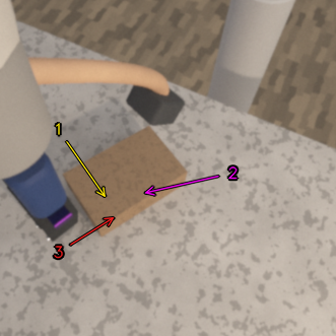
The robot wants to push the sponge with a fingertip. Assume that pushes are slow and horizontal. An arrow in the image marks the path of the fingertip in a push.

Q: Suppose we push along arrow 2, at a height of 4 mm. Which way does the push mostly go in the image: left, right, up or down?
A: left

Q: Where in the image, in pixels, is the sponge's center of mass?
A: [126, 179]

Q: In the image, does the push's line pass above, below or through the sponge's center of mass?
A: Below it

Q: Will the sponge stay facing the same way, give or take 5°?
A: No
